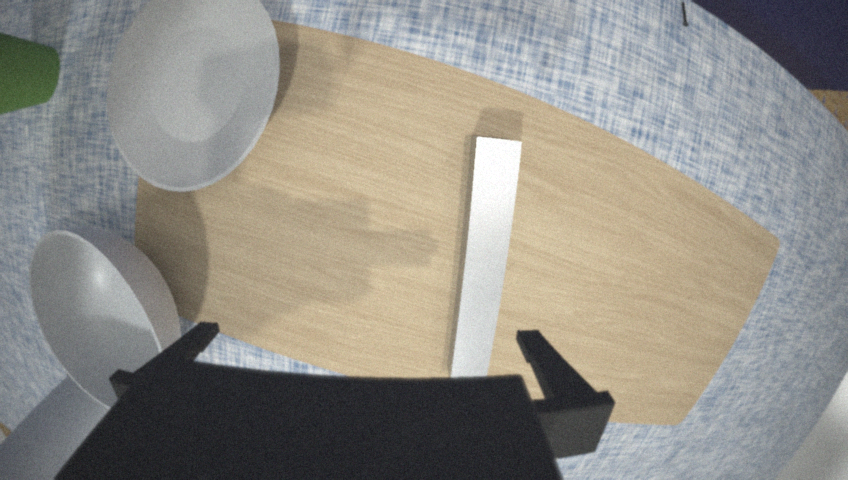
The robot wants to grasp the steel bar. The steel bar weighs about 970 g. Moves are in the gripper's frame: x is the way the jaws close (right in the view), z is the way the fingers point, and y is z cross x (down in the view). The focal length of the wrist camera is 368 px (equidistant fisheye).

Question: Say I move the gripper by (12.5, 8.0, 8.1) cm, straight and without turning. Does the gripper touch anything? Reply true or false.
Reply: false
